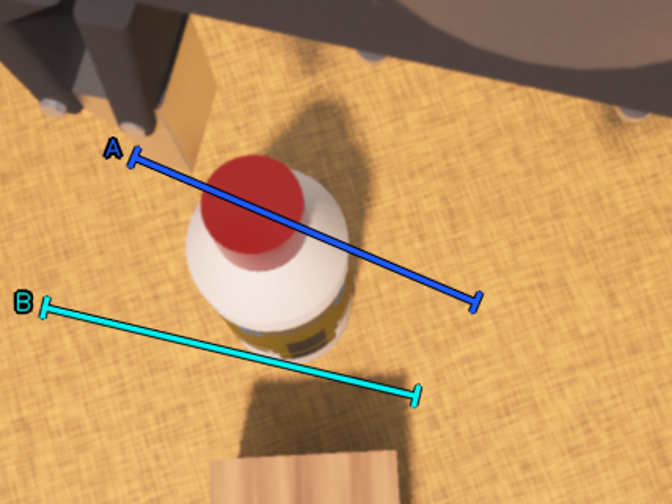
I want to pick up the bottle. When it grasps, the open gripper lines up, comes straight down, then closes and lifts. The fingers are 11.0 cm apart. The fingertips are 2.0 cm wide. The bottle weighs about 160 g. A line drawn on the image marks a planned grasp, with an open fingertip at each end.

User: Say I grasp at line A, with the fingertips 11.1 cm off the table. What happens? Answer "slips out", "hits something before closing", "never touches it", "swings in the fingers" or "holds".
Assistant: holds
